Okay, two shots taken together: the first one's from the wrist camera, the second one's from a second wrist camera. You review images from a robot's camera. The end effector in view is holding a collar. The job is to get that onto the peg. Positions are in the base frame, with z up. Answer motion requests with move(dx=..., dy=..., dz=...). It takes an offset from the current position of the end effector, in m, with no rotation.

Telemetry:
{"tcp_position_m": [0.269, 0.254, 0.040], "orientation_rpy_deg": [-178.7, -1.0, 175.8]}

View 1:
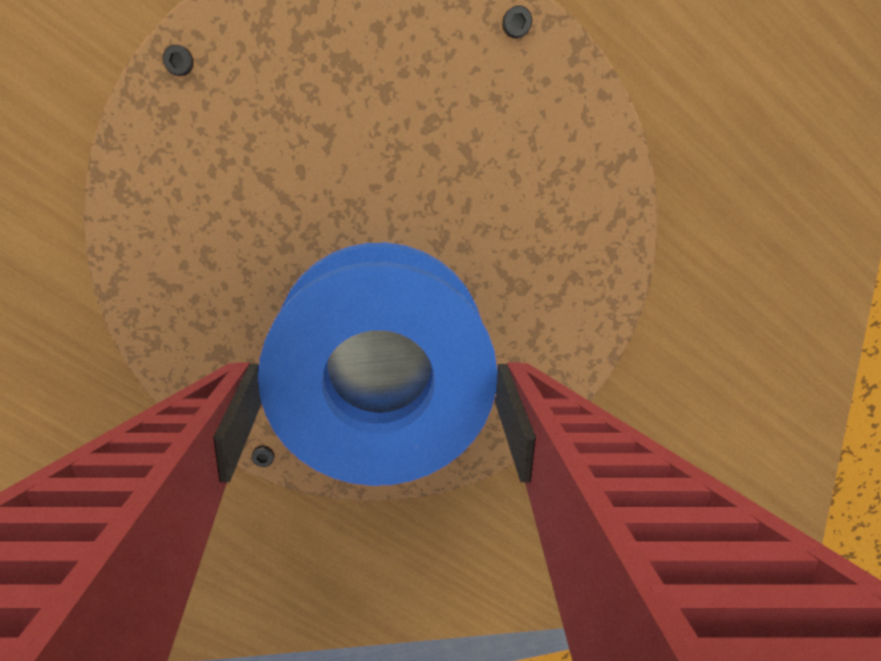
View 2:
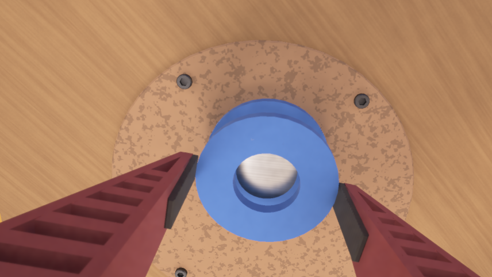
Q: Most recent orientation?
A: [-178.7, -1.0, 175.8]

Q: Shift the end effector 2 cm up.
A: move(dx=0.000, dy=0.000, dz=0.020)

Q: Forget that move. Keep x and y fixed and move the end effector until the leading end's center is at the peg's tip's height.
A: move(dx=0.000, dy=0.000, dz=-0.004)
